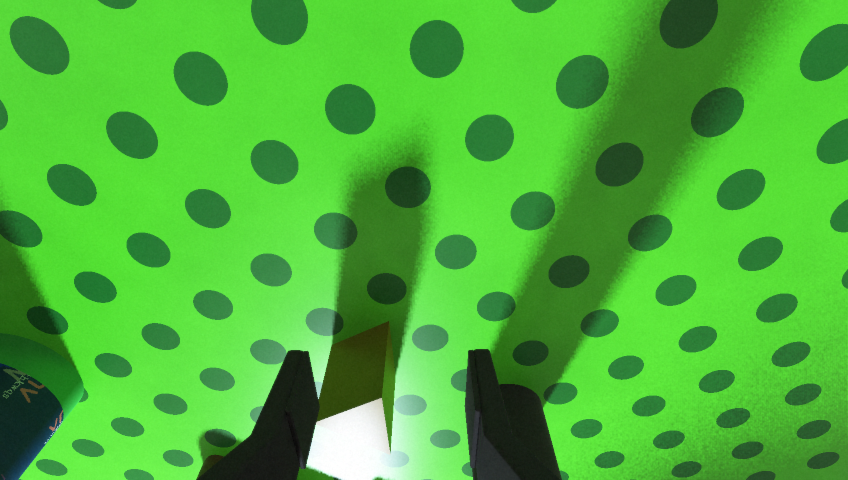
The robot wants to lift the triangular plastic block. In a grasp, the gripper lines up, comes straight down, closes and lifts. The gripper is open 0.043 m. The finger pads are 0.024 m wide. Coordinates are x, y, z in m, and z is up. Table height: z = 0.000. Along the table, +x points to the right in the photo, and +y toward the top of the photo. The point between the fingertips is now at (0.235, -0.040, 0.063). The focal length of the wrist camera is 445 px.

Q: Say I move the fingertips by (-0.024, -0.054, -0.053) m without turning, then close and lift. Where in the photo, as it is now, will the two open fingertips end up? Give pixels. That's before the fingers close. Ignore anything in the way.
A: (302, 368) and (397, 367)

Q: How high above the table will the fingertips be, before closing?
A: 0.010 m

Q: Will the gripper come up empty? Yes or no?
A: No
